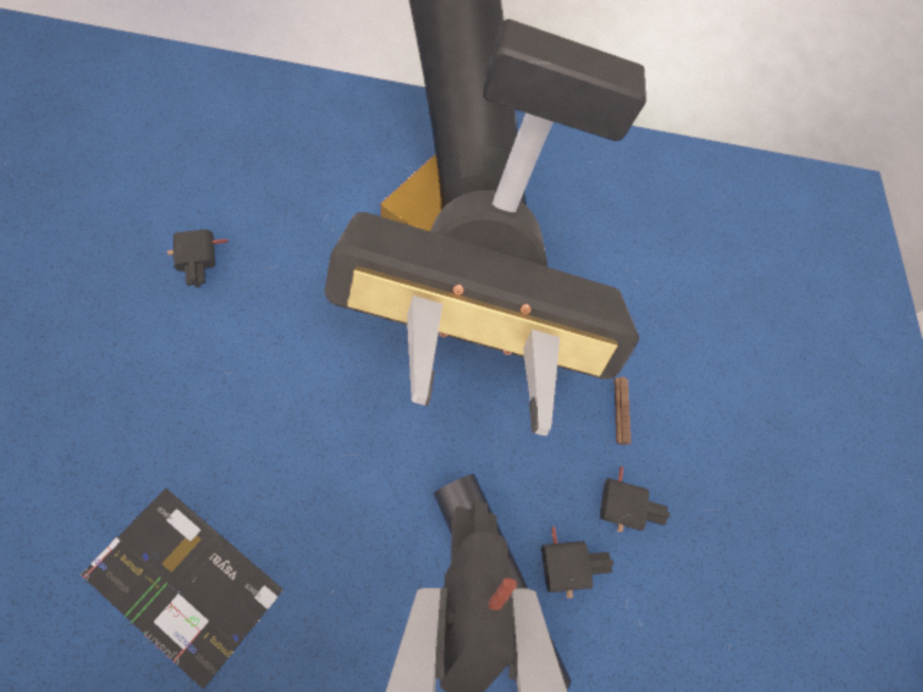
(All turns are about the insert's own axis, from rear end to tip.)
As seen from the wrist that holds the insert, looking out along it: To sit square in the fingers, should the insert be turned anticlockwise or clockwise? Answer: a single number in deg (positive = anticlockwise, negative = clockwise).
19

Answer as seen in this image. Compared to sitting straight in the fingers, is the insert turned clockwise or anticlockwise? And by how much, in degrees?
19 degrees clockwise

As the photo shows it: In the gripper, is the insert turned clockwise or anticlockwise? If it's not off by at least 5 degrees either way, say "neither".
Clockwise

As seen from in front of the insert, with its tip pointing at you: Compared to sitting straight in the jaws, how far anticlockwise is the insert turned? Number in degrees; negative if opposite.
19
